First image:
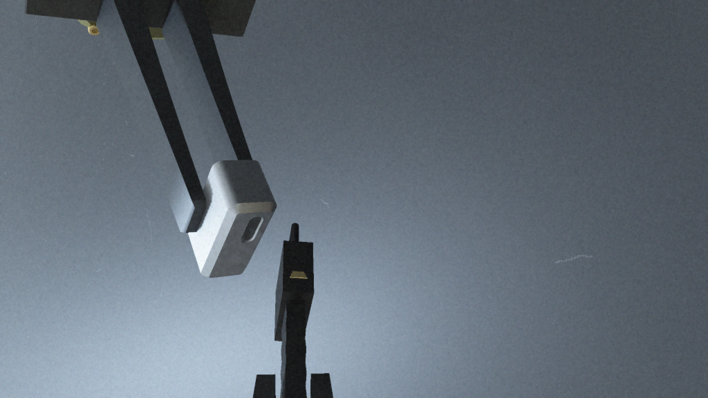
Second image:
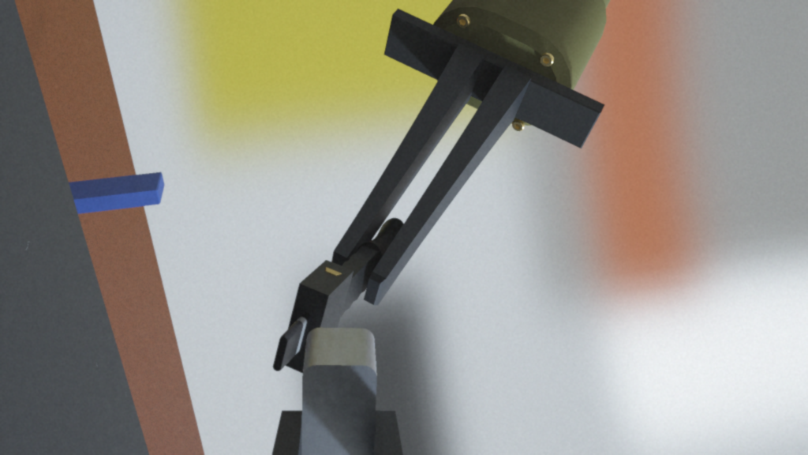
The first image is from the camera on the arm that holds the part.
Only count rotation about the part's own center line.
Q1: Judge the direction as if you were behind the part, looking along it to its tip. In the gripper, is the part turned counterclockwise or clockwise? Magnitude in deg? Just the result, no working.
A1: 6 deg clockwise
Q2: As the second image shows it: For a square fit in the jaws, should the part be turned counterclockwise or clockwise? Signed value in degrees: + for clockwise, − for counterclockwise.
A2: 6
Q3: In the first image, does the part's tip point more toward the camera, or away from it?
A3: Away
